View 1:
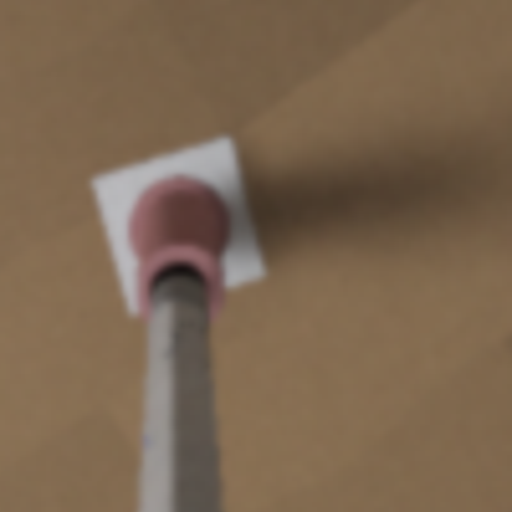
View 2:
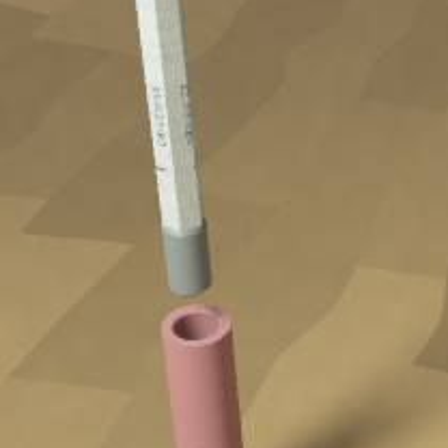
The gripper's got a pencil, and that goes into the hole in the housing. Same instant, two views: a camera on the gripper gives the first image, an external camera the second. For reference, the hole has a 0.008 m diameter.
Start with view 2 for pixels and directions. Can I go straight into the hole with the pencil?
Yes. It's lined up and straight, so slide it straight in.
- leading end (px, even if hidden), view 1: (180, 303)
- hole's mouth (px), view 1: (180, 291)
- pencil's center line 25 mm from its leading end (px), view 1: (180, 351)
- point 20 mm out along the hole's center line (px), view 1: (180, 326)
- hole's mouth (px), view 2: (196, 325)
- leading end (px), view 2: (191, 286)
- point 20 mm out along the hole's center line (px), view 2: (185, 230)
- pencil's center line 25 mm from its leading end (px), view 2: (177, 164)
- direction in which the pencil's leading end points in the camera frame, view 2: [-0.01, 0.84, 0.55]
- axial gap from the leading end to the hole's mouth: 0.82 cm
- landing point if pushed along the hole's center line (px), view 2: (195, 324)
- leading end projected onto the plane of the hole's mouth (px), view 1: (179, 290)
